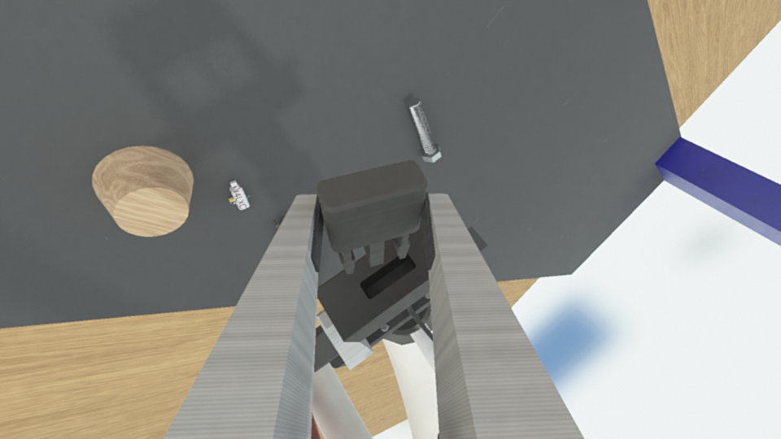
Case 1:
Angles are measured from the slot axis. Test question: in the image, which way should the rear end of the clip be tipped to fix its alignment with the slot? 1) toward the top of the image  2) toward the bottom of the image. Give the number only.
2
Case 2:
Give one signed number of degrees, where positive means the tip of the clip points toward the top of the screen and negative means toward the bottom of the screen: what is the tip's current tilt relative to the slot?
-14
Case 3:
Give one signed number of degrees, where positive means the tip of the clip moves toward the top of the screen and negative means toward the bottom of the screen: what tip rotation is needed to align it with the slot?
14
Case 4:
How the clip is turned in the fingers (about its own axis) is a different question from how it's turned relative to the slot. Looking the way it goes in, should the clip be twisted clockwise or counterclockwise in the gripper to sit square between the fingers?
It should be twisted clockwise in the gripper.
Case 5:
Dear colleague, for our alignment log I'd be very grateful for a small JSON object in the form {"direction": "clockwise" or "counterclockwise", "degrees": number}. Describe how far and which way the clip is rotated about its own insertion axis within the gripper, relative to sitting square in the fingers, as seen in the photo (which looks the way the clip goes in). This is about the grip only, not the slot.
{"direction": "counterclockwise", "degrees": 17}
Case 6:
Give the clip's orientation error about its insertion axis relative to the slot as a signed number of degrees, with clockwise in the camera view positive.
15°
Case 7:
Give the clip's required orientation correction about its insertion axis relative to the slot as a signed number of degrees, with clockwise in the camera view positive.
-15°
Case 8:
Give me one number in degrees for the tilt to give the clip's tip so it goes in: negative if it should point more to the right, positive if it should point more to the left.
-7°
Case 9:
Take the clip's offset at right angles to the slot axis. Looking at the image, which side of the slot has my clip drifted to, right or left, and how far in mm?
Left, 2.4 mm
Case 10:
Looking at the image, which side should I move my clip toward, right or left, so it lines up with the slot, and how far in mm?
Right, 2.4 mm
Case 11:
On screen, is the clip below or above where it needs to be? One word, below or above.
above
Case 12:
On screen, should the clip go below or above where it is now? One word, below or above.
below
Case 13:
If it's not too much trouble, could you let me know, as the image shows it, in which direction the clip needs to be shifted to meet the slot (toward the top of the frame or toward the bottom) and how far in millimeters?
Toward the bottom of the frame, 1.9 mm
